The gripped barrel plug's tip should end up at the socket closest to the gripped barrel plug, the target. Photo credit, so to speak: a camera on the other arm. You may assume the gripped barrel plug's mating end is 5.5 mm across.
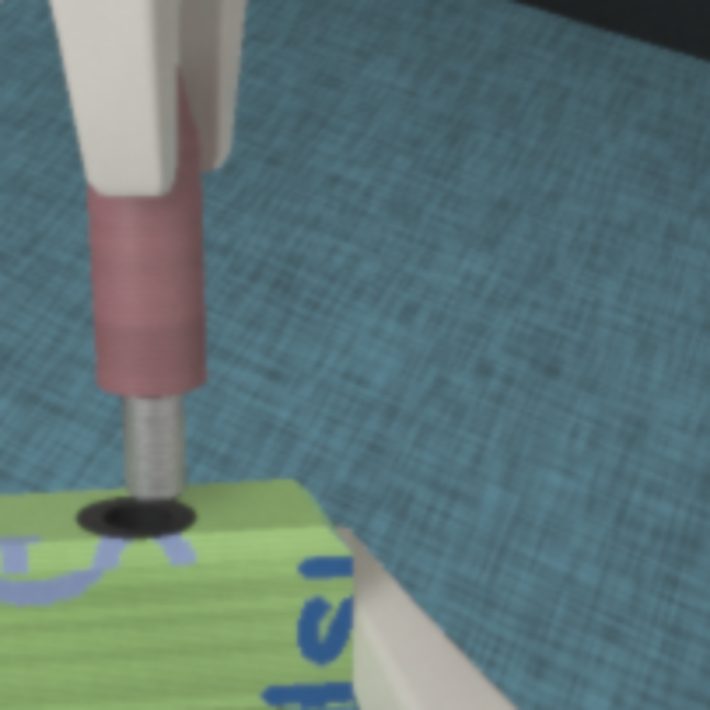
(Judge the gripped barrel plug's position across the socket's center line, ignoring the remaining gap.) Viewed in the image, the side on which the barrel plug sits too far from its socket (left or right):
Right
